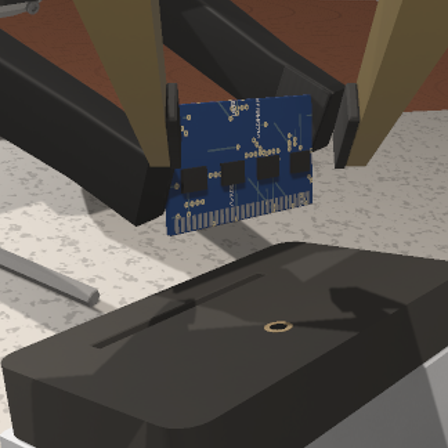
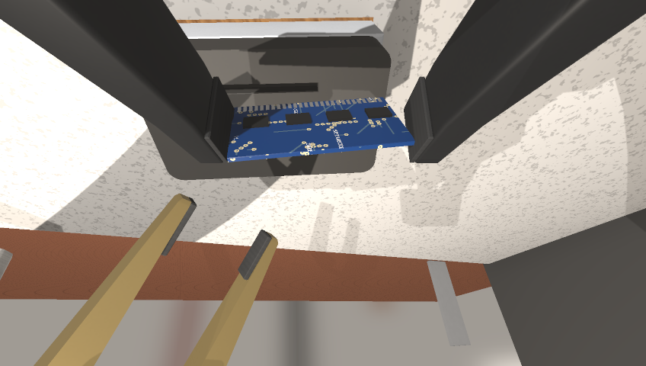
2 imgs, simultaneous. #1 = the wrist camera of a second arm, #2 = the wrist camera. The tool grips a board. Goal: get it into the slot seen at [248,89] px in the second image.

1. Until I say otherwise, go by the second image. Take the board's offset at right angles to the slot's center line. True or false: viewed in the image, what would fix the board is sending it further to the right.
False

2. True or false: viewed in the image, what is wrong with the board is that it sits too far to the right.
True

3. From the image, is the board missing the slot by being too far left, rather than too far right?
No

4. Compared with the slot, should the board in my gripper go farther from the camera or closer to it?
It should go farther from the camera.

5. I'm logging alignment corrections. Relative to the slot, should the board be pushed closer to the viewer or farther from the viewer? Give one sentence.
It should be pushed farther from the viewer.

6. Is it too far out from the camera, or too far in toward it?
Too far in toward the camera, 5.0 mm.

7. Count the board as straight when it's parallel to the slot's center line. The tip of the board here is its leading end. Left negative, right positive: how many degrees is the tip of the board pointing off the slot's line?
-5°

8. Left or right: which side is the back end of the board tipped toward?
Right
